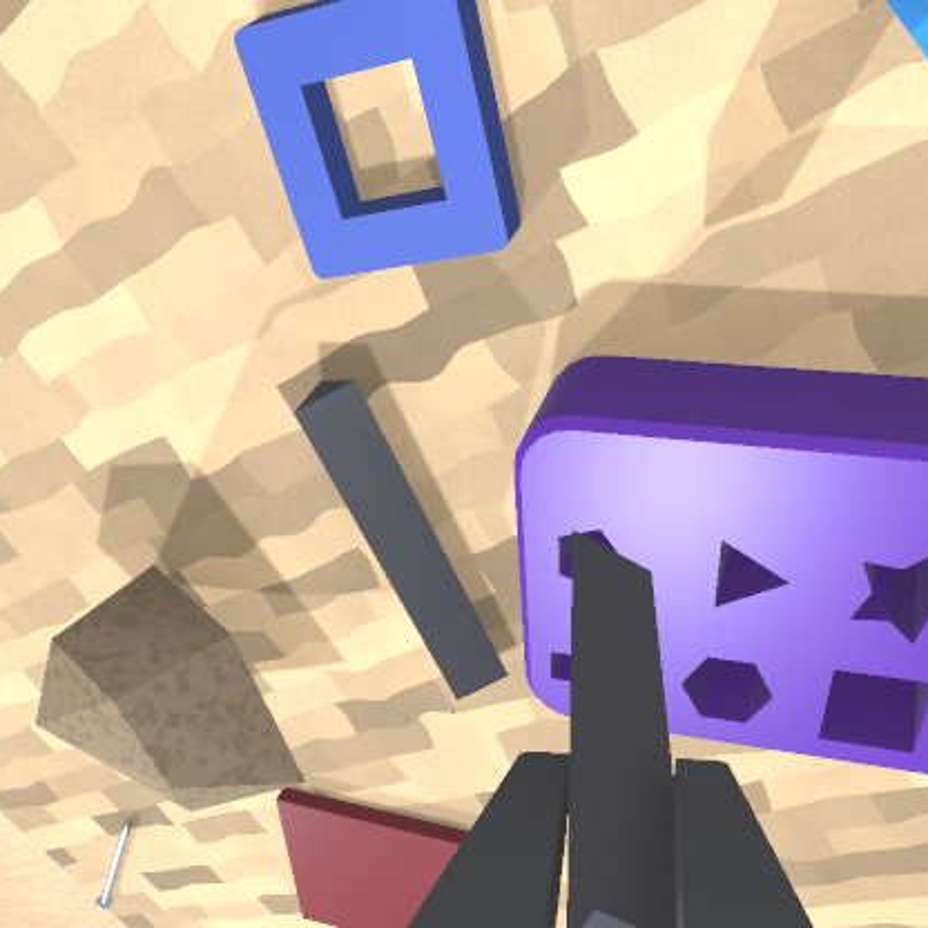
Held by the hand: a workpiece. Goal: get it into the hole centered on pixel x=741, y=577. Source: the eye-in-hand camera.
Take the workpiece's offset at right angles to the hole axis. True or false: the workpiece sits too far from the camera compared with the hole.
False
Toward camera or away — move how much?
18.7 mm away from the camera.
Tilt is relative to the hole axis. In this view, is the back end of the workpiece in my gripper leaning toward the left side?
No
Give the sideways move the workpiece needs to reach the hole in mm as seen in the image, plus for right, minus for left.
+24.4 mm
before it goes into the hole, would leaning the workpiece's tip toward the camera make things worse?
no
